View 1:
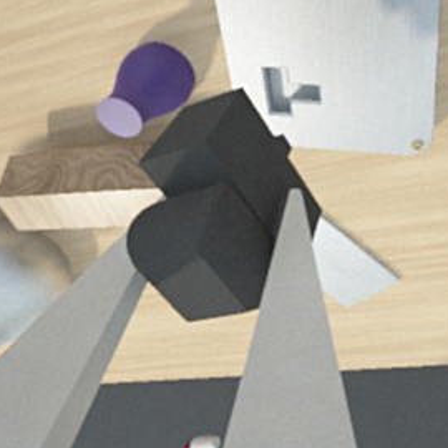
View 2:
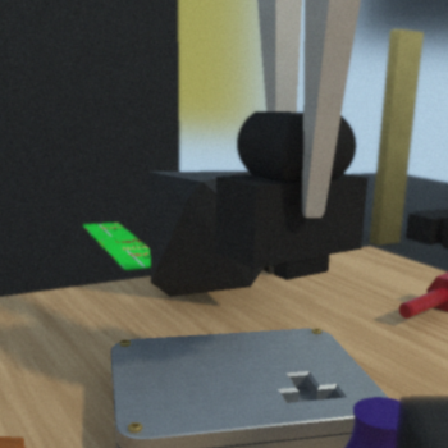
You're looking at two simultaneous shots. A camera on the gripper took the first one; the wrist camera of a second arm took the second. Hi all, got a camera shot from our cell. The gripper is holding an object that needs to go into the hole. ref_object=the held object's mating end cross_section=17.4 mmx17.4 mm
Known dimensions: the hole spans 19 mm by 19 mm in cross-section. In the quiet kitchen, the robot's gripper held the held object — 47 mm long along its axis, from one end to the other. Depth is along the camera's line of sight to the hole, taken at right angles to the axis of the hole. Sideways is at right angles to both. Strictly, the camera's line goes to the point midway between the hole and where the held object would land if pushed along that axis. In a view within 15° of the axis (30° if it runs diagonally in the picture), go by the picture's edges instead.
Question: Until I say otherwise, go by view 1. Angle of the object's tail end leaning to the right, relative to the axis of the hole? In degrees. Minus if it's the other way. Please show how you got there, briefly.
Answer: Leading end at [263, 147]
30 mm back along its center line: [222, 225]
If it were straight, that would be at [222, 225]
The difference has a component of 0.0 px to the right
At about 4.31 px/mm, that's 0.0 / 4.31 = 0.0 mm
Its tail end leans asin(0.0 / 30) = 0° that way
Answer: 0
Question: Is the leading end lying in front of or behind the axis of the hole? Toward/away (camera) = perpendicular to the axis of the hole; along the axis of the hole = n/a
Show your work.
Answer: View 1: leading end at [263, 147], hole at [292, 93]
View 2: leading end at [289, 269], hole at [306, 385]
Let g be the gap along the axis, d the offset away from view 1's camera, and s the offset to the right in view 1
s ≈ -0.5 mm
In view 1 it looks 17.3 mm out along the axis: 0.59 g + 0.81 d = 17.3
In view 2 it looks 36.1 mm out along the axis: 0.89 g - 0.07 d + 0.45 s = 36.1
Solving: g = 40.2 mm, d = -7.9 mm
Answer: In front
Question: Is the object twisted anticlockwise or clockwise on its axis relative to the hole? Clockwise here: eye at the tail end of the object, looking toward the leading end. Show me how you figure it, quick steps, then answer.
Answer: Across its leading end, its midline runs from [248, 124] to [277, 168]
Matched to the hole, that would run from [259, 123] to [266, 169]
So it's rolled about 24° anticlockwise
Answer: Anticlockwise
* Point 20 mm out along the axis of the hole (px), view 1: [275, 125]
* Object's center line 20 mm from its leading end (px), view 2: [293, 207]
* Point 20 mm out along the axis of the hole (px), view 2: [310, 330]
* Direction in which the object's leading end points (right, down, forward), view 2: [-0.04, 0.94, 0.34]
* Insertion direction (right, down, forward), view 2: [-0.04, 0.94, 0.34]
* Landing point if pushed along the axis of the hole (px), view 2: [283, 382]
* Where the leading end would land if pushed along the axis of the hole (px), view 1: [299, 76]
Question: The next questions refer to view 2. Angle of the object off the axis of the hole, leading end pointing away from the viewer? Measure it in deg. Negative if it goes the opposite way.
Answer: 0
